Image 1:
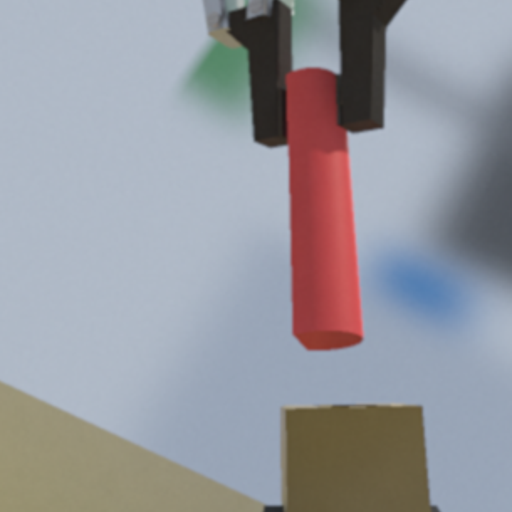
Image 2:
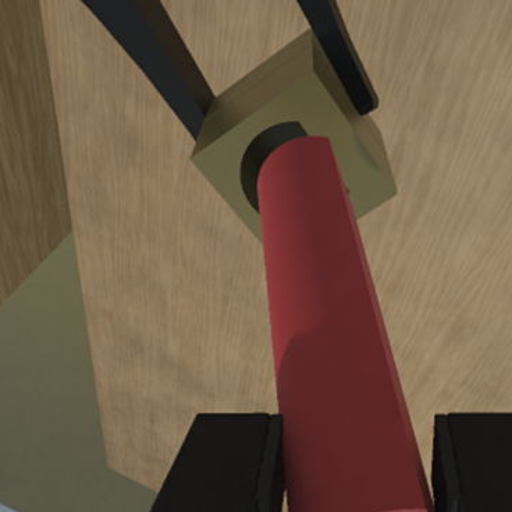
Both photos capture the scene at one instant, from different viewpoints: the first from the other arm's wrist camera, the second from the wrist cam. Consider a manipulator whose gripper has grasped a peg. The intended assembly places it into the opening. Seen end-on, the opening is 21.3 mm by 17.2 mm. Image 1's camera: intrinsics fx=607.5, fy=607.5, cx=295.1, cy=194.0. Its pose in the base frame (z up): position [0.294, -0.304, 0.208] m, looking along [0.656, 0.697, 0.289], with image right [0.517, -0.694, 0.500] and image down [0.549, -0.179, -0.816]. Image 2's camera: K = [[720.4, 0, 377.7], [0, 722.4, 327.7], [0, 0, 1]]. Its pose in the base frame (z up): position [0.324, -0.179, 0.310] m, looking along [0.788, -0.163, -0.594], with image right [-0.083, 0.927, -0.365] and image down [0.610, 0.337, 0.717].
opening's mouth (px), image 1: (344, 405)
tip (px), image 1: (322, 341)
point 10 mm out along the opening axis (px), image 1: (342, 359)
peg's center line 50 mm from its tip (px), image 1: (314, 154)
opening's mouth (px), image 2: (296, 177)
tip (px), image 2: (312, 186)
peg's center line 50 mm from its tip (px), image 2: (356, 400)
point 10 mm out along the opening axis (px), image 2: (296, 198)
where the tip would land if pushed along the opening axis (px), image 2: (311, 157)
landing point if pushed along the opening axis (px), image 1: (325, 406)
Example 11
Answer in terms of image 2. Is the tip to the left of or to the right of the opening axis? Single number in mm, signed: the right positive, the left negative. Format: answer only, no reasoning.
2.9
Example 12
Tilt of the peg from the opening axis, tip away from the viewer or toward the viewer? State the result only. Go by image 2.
toward
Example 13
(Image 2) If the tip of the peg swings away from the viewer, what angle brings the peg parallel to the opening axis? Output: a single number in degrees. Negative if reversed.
8.0
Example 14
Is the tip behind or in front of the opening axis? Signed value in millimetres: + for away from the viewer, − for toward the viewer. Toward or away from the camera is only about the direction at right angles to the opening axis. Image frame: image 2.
-3.9
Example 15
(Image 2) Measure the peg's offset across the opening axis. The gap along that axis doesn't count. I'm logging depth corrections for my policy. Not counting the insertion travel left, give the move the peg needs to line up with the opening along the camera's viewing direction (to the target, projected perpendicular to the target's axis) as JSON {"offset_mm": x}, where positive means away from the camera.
{"offset_mm": 3.9}
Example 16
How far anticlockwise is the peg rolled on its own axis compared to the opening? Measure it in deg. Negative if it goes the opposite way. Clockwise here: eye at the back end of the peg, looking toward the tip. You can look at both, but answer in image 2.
-17.2
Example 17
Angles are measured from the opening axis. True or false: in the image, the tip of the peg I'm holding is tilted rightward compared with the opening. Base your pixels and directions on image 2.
False
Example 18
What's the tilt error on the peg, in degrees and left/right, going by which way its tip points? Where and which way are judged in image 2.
5.4° left
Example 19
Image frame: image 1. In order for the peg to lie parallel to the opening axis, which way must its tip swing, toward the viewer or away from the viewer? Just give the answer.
away
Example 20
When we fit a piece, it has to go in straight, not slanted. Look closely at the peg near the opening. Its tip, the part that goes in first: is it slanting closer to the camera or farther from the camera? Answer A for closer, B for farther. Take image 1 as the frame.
A
